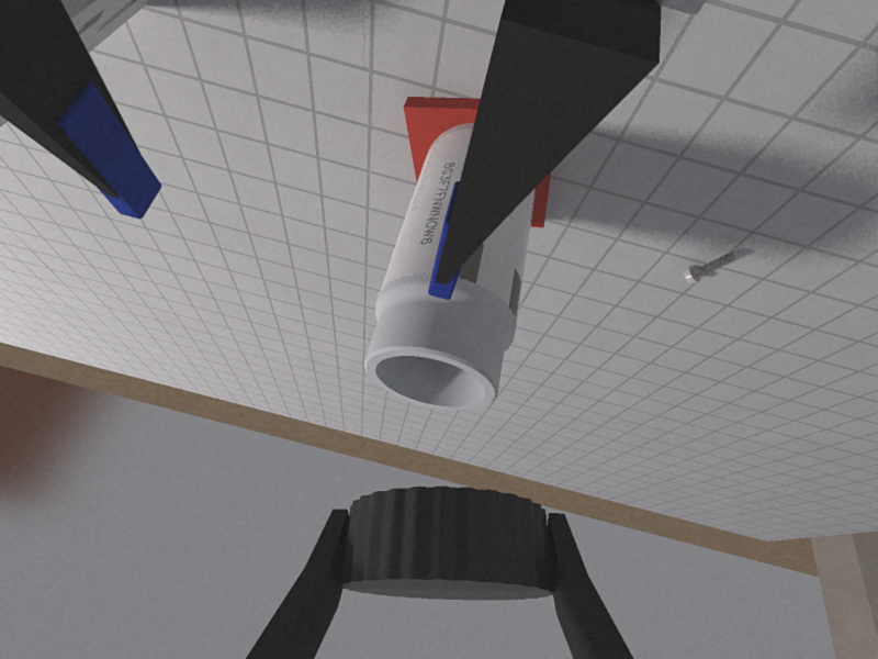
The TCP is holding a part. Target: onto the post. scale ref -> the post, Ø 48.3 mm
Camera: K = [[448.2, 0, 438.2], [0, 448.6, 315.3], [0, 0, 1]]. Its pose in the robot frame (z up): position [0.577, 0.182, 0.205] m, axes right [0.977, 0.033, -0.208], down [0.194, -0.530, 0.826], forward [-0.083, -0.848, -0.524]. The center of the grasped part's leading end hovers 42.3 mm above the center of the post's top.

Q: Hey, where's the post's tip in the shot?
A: (429, 383)

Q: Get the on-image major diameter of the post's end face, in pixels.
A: 132 px

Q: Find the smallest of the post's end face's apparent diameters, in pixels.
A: 52 px

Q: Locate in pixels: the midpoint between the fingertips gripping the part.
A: (447, 530)

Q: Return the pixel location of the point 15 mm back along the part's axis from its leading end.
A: (446, 576)

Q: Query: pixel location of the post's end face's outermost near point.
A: (433, 354)

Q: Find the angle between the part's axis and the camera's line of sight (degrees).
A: 78°

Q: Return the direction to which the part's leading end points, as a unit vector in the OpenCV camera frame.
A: [0.03, -0.81, 0.59]

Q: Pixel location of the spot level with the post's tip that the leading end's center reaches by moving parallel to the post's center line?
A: (473, 374)

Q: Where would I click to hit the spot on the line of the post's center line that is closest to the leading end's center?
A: (399, 509)

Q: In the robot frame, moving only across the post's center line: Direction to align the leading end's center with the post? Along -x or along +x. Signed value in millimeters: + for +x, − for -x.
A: -14.3

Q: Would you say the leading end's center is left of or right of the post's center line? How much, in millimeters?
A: right, 13.9 mm

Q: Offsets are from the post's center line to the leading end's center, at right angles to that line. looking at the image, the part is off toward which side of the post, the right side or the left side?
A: the right side

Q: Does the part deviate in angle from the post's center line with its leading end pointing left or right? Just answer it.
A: left

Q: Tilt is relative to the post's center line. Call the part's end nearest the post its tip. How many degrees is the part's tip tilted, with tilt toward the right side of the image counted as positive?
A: -10°

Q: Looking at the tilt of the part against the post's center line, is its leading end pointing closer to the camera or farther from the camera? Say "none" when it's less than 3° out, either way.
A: farther

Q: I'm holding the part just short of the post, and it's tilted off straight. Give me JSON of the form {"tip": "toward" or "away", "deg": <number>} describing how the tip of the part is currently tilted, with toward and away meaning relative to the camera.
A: {"tip": "away", "deg": 4}

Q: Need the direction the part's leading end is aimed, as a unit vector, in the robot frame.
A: [-0.17, -0.07, -0.98]

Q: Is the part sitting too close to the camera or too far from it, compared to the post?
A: Too close

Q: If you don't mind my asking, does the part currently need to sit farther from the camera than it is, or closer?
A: farther

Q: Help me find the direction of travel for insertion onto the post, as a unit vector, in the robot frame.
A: [0.00, 0.00, -1.00]
